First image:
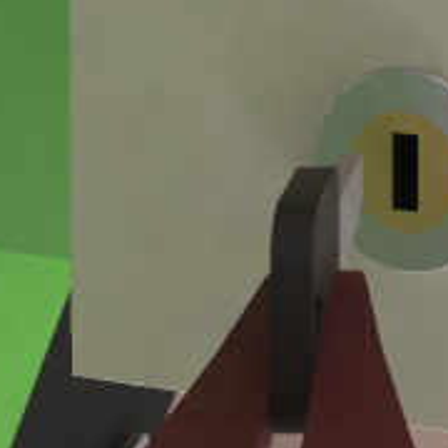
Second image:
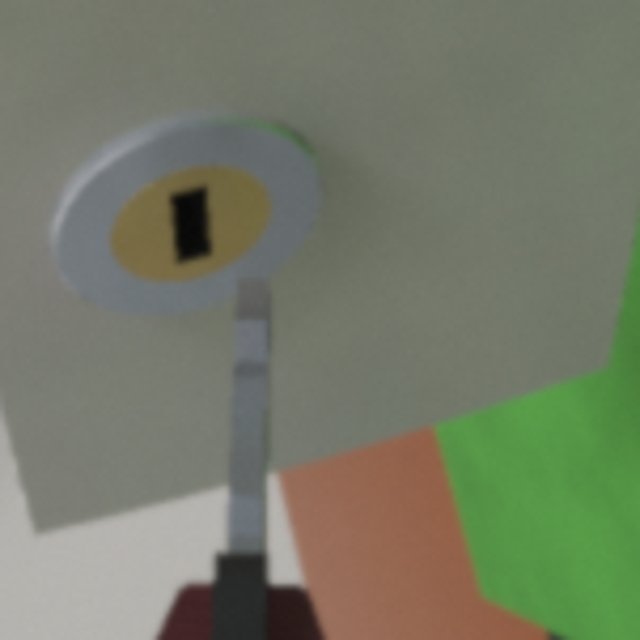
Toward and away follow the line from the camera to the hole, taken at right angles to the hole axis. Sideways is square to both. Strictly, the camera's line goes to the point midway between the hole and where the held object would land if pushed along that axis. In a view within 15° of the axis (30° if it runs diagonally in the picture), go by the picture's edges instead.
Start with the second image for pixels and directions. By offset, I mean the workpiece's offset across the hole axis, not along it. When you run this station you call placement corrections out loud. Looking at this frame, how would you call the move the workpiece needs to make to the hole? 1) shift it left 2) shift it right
1
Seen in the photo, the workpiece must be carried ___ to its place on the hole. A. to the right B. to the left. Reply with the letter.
B
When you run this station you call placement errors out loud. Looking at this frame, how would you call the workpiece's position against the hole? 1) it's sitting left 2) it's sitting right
2
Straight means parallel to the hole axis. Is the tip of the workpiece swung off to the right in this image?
Yes.
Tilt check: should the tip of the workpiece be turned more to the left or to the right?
left
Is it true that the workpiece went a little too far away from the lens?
Yes
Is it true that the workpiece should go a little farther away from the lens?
No
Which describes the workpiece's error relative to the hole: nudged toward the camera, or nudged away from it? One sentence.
It's nudged away from the camera.
